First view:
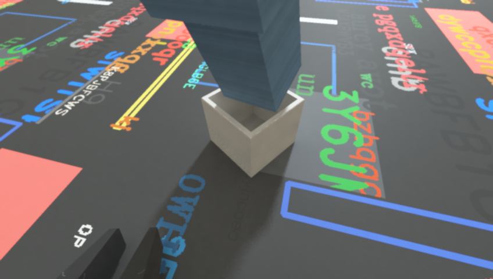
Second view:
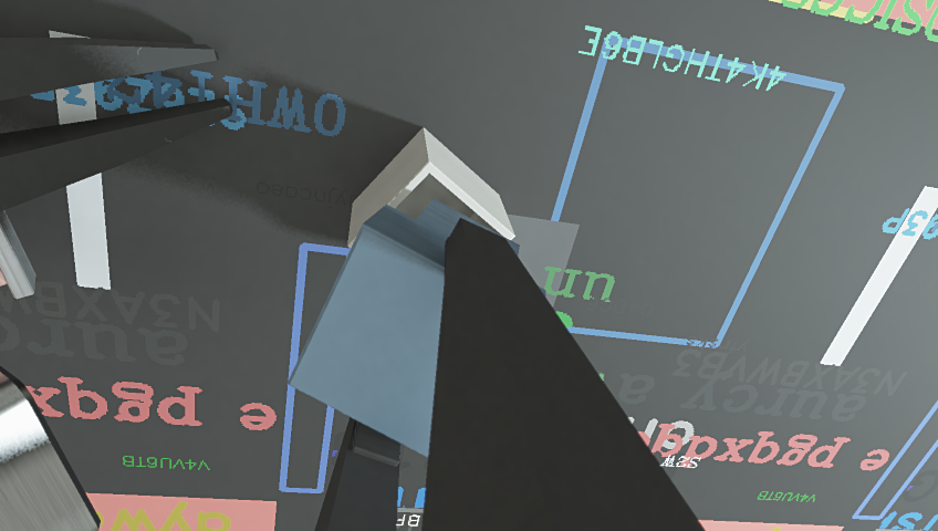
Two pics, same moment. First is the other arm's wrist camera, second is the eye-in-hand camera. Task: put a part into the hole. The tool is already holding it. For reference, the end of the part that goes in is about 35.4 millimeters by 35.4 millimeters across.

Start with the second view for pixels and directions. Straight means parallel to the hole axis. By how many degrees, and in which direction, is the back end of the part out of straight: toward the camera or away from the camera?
14°, toward the camera
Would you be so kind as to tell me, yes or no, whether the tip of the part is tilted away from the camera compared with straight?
Yes
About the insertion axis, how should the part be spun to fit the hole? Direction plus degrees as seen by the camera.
CW 17°
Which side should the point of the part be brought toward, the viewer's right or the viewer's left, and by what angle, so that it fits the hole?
The viewer's left, 12°
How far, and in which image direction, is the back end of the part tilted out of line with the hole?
12° to the left
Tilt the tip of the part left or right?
Left
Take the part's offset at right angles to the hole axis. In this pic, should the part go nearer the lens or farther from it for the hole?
Nearer
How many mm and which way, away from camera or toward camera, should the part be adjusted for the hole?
6.6 mm toward the camera.
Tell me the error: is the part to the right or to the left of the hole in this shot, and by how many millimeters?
To the right, 7.1 millimeters
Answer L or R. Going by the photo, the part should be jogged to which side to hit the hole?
L
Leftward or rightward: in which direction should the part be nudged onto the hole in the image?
Leftward
